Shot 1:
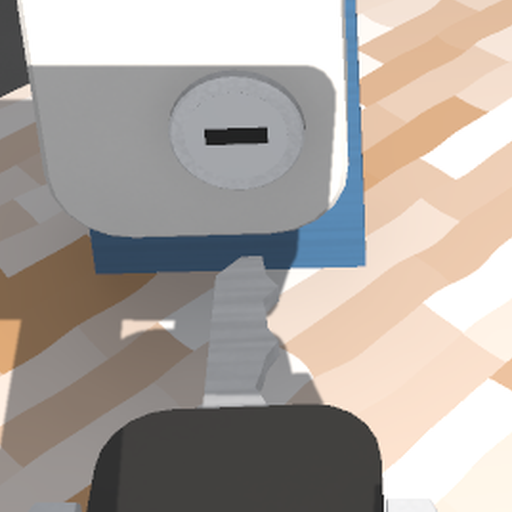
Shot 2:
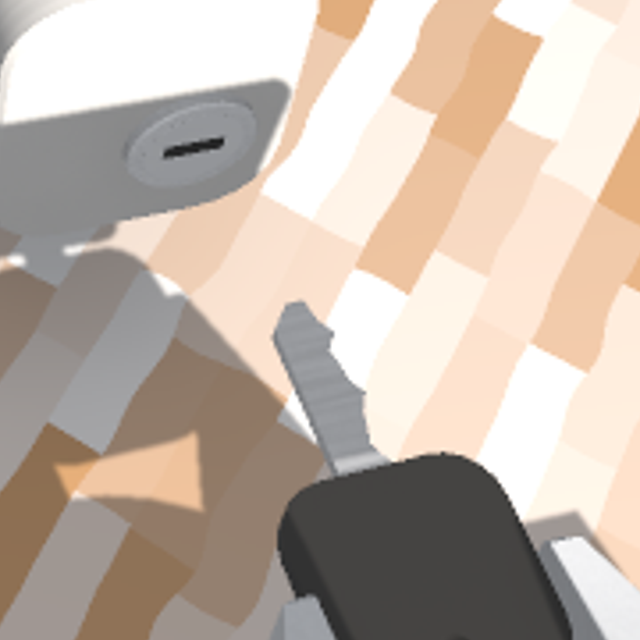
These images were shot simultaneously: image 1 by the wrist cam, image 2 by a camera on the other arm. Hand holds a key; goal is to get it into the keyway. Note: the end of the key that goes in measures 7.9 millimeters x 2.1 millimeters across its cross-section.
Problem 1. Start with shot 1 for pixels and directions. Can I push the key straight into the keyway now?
No. Move the key 0.004 m left and 0.001 m to the far side. Then guide it straight in.
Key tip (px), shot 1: (252, 263)
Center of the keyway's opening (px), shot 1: (236, 136)
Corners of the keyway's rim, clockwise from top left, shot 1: (204, 128), (267, 127), (268, 143), (205, 145)
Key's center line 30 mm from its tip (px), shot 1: (238, 479)
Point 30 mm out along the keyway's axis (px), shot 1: (217, 296)
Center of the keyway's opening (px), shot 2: (193, 147)
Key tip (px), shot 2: (293, 306)
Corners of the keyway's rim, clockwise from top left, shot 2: (164, 147), (225, 135), (222, 147), (162, 159)
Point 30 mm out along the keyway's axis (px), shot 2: (278, 348)
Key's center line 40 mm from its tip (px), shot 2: (436, 618)
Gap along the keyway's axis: 0.025 m
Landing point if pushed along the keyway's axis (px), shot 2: (220, 140)
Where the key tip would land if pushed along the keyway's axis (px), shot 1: (263, 132)
